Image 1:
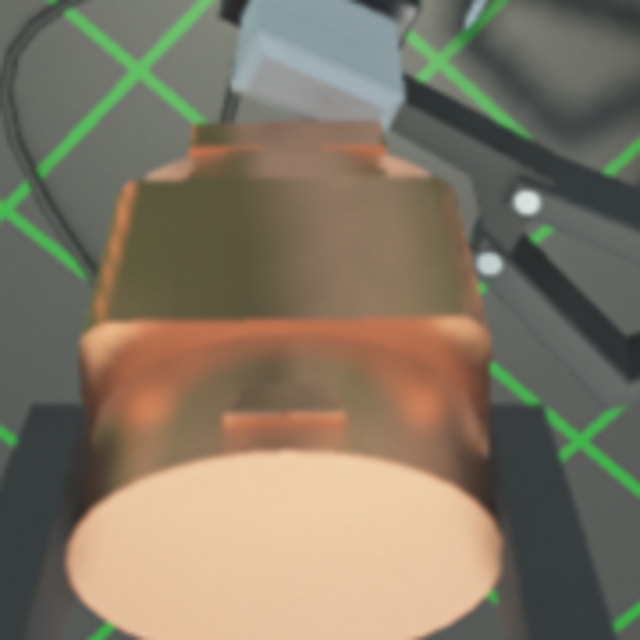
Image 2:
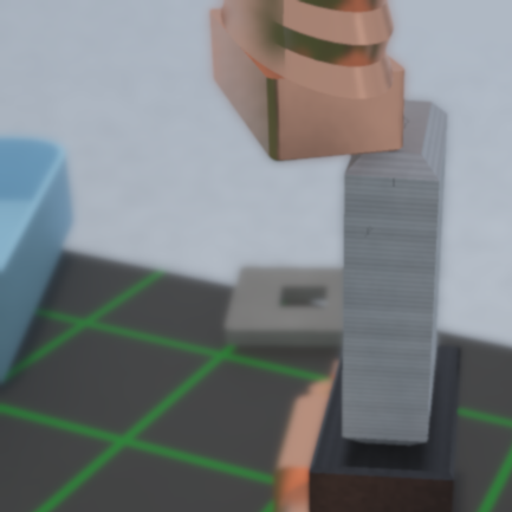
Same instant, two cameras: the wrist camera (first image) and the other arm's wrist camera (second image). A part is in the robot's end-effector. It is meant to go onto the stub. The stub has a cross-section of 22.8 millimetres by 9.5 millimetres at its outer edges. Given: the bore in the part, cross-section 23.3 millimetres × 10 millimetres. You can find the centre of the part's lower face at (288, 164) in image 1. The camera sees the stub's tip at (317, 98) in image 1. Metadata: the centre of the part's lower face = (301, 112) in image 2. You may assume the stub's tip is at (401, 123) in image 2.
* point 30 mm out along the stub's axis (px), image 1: (314, 197)
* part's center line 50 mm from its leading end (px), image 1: (287, 371)
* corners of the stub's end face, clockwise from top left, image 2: (384, 97), (431, 100), (421, 153), (366, 150)
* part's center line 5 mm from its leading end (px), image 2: (300, 67)
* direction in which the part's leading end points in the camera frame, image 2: [-0.07, 0.88, 0.47]
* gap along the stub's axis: 1 mm
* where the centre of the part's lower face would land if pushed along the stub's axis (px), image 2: (301, 118)
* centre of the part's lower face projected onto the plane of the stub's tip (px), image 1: (288, 162)

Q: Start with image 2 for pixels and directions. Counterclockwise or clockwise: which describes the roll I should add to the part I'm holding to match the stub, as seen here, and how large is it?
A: Clockwise, 26°.

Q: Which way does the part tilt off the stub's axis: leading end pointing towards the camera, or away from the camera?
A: away

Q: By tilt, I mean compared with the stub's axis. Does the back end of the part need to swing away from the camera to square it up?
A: Yes

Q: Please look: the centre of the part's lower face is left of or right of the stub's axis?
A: left

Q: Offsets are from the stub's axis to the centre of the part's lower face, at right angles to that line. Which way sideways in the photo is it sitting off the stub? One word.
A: left

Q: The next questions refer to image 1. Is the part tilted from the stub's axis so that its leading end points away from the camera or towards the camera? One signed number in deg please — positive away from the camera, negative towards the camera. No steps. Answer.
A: -1
